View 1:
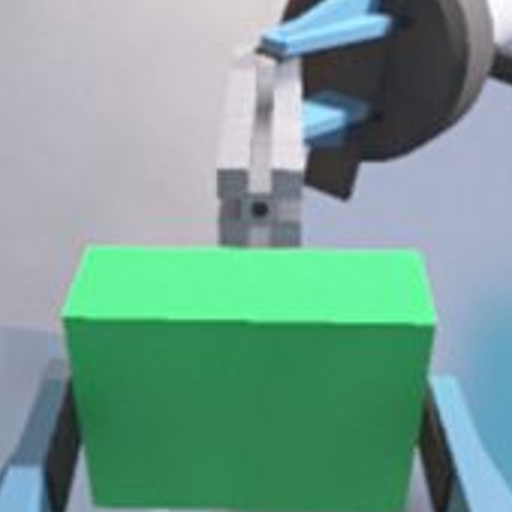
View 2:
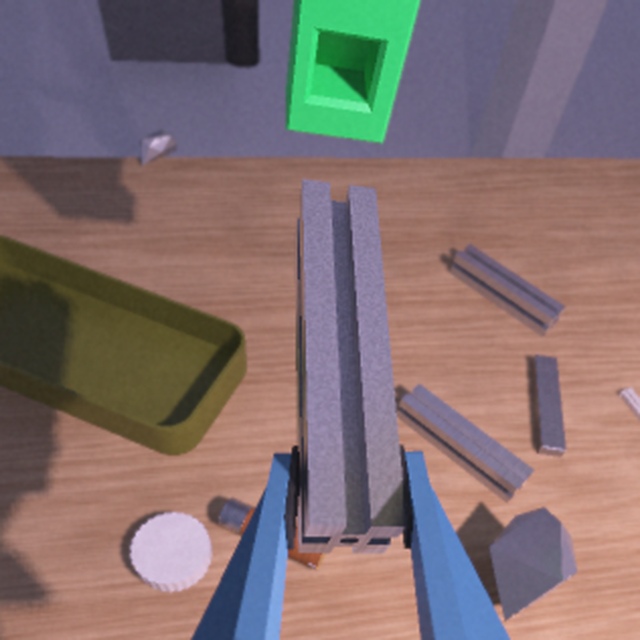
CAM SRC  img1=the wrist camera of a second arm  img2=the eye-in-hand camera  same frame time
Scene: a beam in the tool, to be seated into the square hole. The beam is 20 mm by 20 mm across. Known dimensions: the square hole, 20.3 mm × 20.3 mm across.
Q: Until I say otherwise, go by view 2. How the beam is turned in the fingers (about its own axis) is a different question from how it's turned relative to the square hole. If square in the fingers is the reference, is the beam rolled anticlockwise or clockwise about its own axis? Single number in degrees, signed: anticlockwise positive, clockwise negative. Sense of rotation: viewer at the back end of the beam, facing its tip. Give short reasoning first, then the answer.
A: Across its tip, its midline runs from (298, 209) to (367, 217)
Square in the fingers, that would run from (298, 215) to (368, 212)
So it's rolled about 11° clockwise
Answer: -11
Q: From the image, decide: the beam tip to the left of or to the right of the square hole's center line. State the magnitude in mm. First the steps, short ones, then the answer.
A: Tip at (333, 213), square hole at (344, 73)
Gap along the axis ≈ 67.3 mm
Pushed straight in, it lands at (326, 65)
Its miss has a component of 18.0 px to the left
Scale that way ≈ 2.99 px/mm
Offset = 18.0 / 2.99 = 6.0 mm
Answer: Left, 6.0 mm
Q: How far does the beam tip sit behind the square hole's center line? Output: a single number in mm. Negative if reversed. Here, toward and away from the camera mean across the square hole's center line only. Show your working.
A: View 2: tip at (333, 213), square hole at (344, 73)
View 1: tip at (259, 209), square hole at (241, 347)
Let g be the gap along the axis, d the offset away from view 2's camera, and s the offset to the right in view 2
s ≈ -6.0 mm
In view 2 it looks 32.6 mm out along the axis: 0.52 g + 0.85 d + 0.02 s = 32.6
In view 1 it looks 1.8 mm across the axis (right is positive): -0.99 d + 0.16 s = 1.8
Solving: g = 67.5 mm, d = -2.8 mm
Answer: -2.8
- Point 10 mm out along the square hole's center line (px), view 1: (244, 316)
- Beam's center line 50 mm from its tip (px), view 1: (263, 131)
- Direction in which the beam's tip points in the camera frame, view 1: [-0.03, 0.63, -0.77]
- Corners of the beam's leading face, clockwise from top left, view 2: (302, 179), (375, 188), (360, 244), (294, 237)
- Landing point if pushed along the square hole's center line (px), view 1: (250, 378)
